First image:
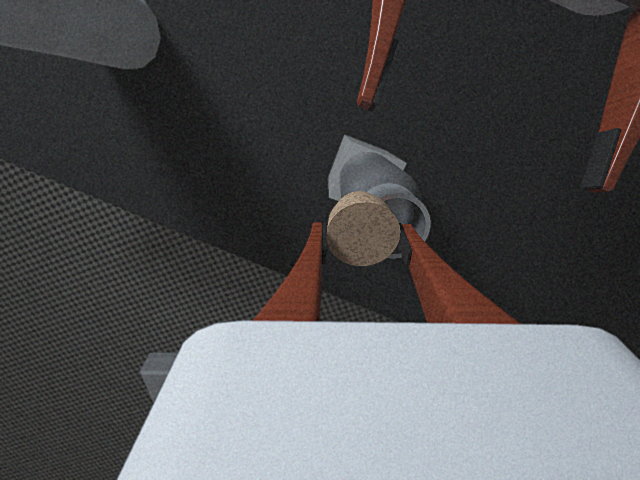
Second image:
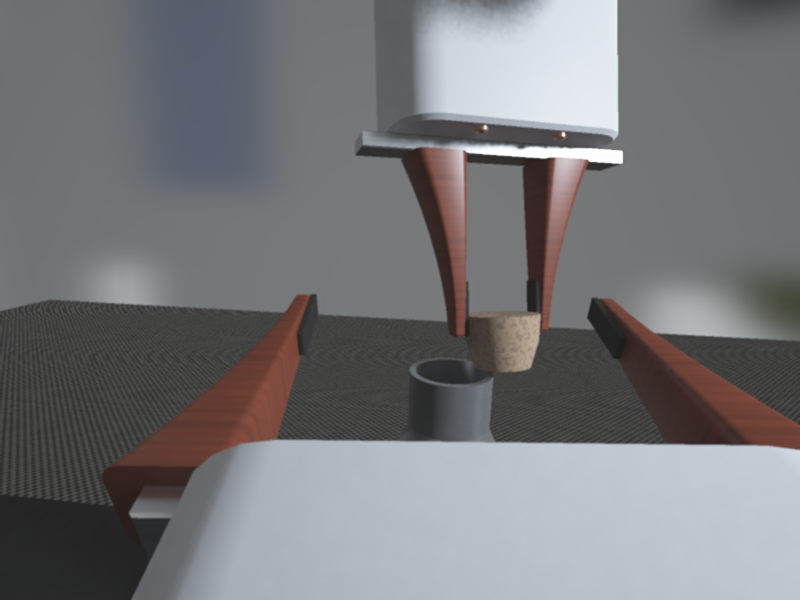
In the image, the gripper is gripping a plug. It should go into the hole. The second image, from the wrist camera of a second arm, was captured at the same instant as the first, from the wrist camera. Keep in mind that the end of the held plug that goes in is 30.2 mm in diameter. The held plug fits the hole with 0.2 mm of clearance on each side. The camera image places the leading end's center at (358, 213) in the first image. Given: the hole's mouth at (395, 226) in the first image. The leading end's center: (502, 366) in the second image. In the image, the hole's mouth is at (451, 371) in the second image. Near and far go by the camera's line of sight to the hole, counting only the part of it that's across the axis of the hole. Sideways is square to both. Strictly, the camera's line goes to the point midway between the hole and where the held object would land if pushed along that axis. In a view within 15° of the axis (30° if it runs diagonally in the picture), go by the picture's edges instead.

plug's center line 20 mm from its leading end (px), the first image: (362, 233)
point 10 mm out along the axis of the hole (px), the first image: (399, 233)
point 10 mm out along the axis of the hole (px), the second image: (452, 348)
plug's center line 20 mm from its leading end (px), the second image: (501, 319)
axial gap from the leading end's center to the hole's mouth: 3 mm
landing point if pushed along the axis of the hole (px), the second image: (501, 373)
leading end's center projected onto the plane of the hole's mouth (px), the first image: (357, 211)
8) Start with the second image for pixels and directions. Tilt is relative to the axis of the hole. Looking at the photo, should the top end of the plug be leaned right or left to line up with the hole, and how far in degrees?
Right, 5.0°
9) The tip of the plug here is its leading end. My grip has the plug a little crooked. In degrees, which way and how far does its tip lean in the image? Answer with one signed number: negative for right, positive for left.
-5.0°
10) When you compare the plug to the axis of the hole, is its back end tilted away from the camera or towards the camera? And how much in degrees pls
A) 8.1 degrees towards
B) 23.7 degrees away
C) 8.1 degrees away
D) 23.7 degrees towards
C
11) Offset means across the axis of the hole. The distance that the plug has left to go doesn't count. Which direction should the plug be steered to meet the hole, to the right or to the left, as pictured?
It should be steered to the left.
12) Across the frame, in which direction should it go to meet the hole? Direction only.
left
